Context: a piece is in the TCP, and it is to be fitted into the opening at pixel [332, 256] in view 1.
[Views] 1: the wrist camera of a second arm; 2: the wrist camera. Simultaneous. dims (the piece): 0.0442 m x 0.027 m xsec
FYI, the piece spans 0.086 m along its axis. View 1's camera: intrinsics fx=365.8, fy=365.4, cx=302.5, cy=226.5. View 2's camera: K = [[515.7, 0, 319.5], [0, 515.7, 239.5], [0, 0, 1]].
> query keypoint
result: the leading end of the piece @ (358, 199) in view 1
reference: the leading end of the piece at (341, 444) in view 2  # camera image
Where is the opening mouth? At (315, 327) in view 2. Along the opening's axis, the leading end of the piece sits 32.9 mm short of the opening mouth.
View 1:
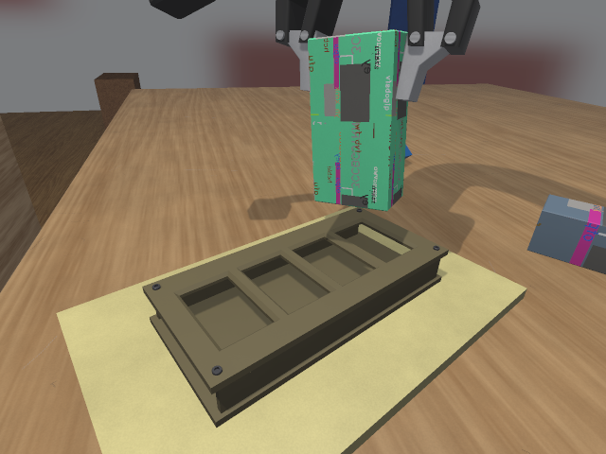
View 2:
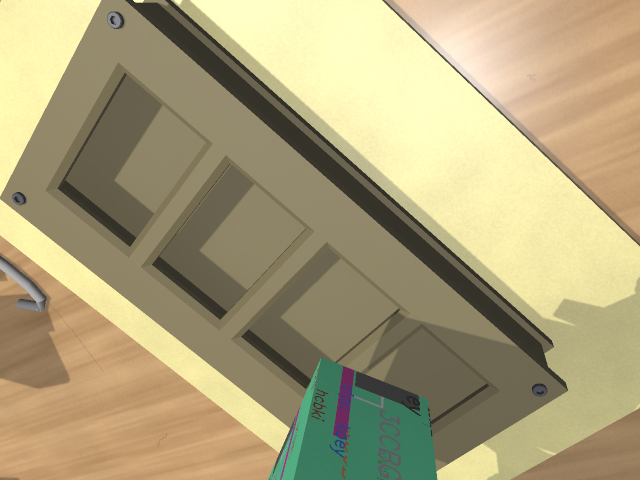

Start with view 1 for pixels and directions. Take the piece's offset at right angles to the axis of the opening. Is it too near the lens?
No

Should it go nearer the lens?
Yes

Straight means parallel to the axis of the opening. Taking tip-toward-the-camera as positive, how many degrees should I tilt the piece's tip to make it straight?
-5 degrees

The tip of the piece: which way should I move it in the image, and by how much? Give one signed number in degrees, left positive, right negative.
5°

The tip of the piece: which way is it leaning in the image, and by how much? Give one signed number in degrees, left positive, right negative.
-5°

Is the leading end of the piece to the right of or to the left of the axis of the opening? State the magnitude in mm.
right, 11.9 mm

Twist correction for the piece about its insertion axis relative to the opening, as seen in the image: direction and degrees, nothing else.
clockwise 20°

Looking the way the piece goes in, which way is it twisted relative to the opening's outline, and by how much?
Counterclockwise, 20°
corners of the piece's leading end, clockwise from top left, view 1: (315, 201), (335, 189), (401, 197), (386, 211)
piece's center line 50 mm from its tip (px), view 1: (359, 110)
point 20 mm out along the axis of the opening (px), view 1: (335, 227)
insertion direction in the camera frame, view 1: [-0.03, 0.88, 0.48]
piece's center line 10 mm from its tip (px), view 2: (337, 474)
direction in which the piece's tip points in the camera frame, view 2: [0.12, -0.33, 0.94]
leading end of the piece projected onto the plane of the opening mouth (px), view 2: (359, 363)
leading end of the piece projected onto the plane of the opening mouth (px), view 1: (353, 246)
